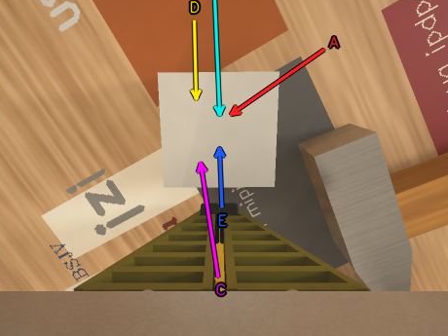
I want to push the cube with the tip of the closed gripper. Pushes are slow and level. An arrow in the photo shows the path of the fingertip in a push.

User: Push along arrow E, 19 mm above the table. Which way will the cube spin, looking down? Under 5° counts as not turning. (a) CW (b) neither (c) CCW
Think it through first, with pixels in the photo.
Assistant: The push goes from [221, 206] to [219, 148].
In the photo, it goes mostly up.
The center of mass is at [218, 124].
The push's line passes through the center of mass.
Pushing up, through the center of mass, slides it with almost no turn.
Answer: b
